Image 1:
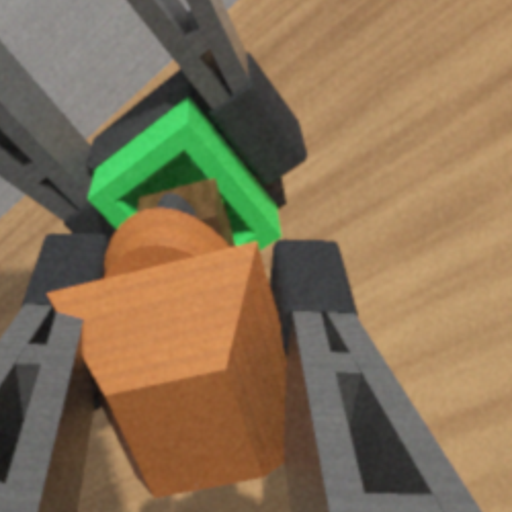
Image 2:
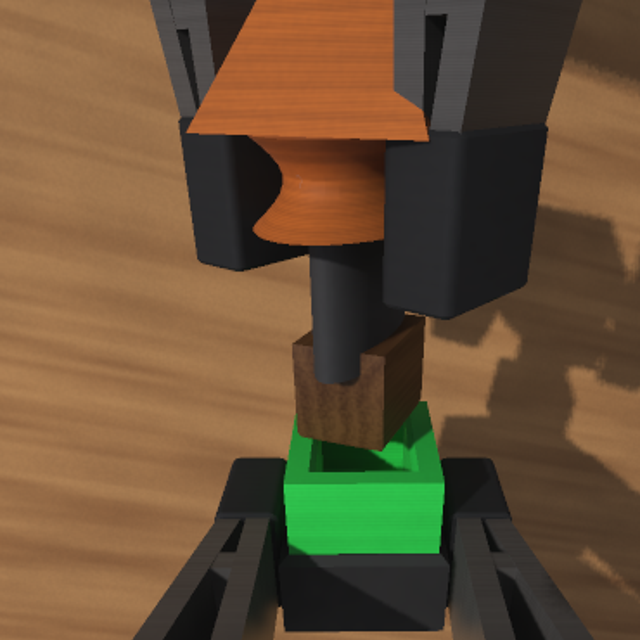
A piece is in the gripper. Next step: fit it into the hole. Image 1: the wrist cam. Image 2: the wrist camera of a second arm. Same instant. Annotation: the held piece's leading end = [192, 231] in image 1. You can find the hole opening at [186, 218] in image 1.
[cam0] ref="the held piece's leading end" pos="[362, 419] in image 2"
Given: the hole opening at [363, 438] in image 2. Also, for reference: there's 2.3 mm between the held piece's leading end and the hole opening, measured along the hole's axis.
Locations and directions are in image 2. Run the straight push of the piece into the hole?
No. Turn the piece 22.0° counterclockwise, as seen from its tail end. Shift the piece 1.8 mm to the near side. Then guide it straight in.
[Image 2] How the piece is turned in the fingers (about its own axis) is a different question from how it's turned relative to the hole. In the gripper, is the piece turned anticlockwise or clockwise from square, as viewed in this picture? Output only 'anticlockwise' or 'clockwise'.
anticlockwise
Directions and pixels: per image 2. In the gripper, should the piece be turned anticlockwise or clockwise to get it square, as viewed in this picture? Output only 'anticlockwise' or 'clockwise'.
clockwise
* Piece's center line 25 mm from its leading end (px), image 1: [190, 313]
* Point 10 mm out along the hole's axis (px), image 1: [185, 246]
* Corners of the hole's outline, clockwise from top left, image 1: [121, 202], [183, 155], [249, 233], [188, 274]
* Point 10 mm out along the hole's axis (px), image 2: [363, 376]
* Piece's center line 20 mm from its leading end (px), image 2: [362, 285]
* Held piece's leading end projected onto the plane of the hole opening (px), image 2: [362, 432]
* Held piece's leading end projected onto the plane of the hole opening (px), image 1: [192, 224]
